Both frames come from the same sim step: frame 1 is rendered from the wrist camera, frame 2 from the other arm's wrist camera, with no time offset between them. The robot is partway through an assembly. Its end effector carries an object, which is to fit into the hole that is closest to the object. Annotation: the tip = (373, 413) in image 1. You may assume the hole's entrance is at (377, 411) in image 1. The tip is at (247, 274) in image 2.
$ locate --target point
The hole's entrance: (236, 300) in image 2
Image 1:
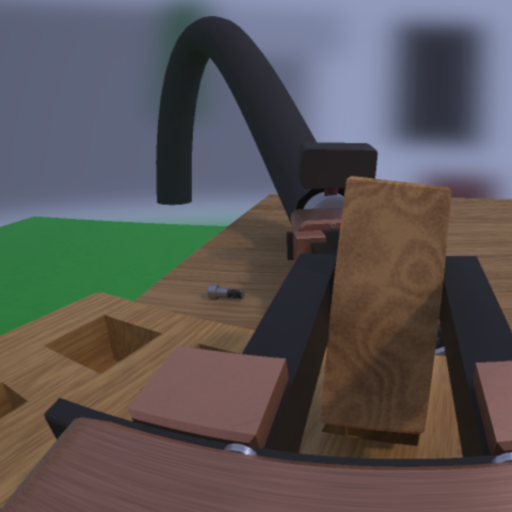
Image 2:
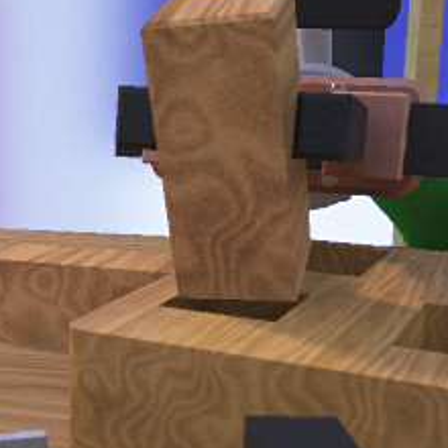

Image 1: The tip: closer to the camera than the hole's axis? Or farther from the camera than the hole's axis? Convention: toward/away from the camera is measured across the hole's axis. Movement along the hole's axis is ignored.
closer
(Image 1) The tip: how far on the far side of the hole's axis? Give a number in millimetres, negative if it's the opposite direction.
-8
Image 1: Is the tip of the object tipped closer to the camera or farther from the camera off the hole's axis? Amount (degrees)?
closer, 17.4 deg
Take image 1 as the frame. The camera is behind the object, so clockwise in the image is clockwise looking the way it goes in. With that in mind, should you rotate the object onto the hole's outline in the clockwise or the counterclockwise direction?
Rotate it in the clockwise direction.
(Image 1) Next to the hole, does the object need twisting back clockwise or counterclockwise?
clockwise
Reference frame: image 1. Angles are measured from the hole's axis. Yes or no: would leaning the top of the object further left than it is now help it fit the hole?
yes
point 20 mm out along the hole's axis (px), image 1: (379, 364)
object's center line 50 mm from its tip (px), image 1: (390, 264)
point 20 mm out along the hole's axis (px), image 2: (239, 225)
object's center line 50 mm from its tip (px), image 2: (228, 98)
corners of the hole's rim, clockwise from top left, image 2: (157, 306), (202, 281), (311, 294), (275, 322)
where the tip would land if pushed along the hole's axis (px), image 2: (246, 294)
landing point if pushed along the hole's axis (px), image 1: (373, 425)
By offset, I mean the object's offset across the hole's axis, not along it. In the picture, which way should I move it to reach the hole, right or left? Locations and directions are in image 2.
left
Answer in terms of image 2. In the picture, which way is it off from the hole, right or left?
right
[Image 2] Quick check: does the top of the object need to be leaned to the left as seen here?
No.
